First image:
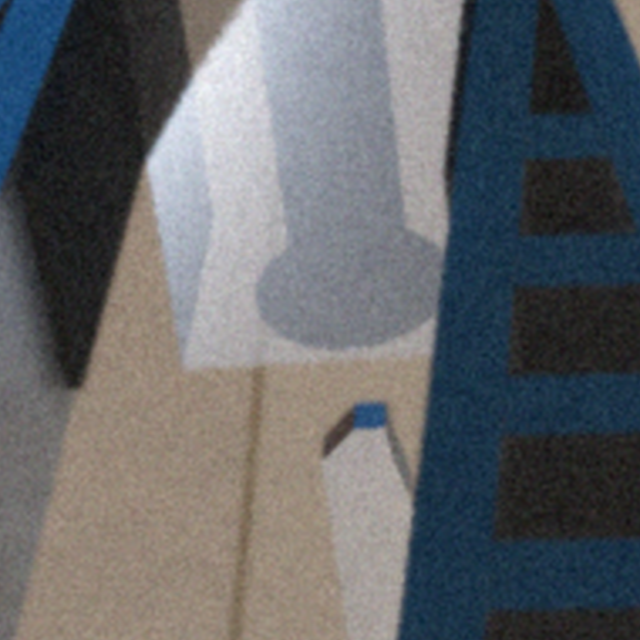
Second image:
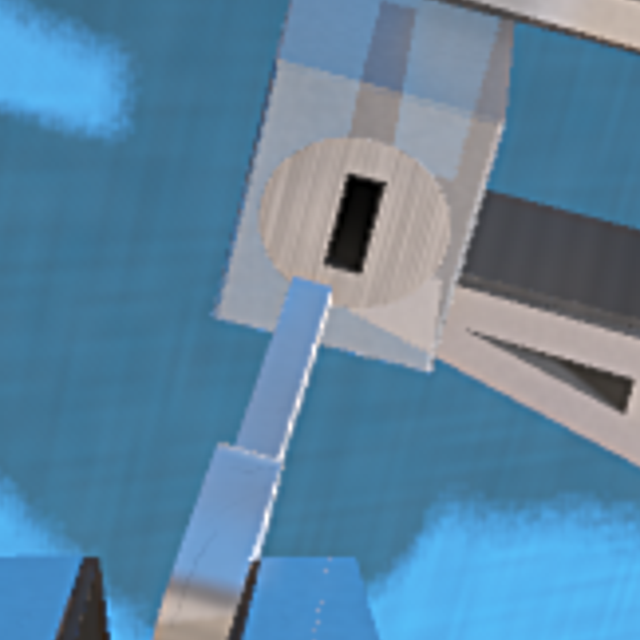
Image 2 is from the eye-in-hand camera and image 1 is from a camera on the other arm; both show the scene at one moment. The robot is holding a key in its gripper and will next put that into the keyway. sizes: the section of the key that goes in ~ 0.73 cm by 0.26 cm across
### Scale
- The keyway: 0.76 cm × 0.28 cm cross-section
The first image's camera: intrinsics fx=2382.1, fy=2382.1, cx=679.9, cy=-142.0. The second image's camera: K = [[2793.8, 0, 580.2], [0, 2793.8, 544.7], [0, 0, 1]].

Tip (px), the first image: (370, 415)
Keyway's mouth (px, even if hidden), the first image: (353, 284)
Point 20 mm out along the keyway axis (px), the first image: (381, 502)
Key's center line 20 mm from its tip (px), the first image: (395, 605)
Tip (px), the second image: (307, 307)
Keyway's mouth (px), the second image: (354, 224)
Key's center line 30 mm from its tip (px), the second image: (225, 558)
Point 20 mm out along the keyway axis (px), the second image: (327, 369)
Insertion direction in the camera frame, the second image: [0.02, -0.56, 0.83]
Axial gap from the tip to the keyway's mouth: 13.5 mm
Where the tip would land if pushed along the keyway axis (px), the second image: (327, 212)
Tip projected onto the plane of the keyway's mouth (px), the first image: (351, 266)
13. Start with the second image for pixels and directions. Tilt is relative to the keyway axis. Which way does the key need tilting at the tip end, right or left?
Left
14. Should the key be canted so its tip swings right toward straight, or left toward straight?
Left
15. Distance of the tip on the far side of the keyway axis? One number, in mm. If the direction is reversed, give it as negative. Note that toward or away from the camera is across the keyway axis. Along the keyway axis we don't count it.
-0.4
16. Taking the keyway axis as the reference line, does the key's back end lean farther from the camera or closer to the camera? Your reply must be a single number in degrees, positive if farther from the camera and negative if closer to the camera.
0
